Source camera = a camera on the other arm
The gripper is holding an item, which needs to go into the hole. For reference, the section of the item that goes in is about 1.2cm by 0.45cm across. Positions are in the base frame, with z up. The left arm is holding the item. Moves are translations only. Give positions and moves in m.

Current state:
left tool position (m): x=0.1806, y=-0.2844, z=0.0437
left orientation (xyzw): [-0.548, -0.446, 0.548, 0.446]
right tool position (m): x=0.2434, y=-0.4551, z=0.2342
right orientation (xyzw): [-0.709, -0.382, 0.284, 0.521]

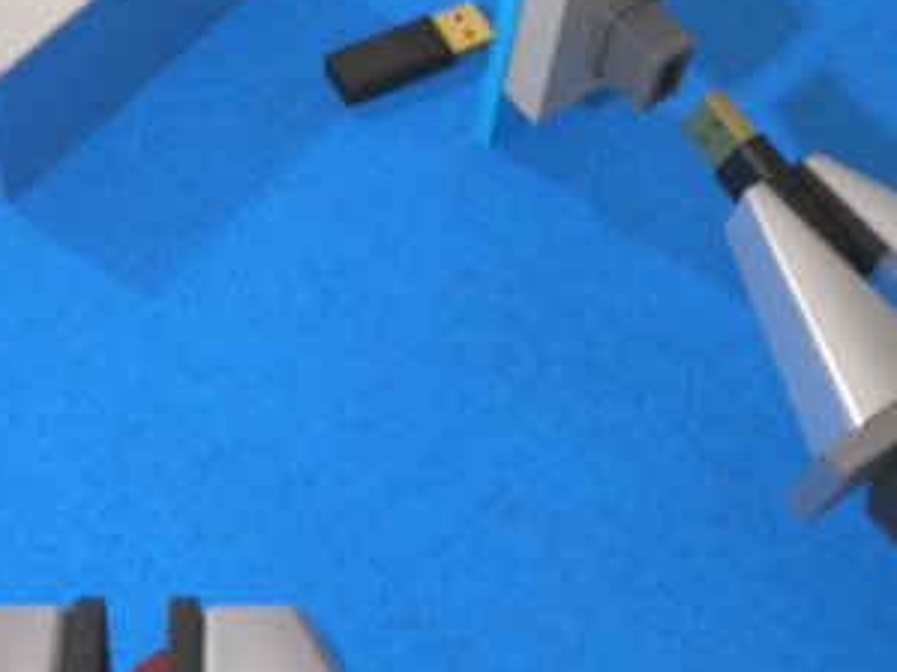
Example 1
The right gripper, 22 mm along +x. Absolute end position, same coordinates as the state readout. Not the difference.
x=0.2654, y=-0.4551, z=0.2342

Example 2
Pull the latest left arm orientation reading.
[-0.548, -0.446, 0.548, 0.446]
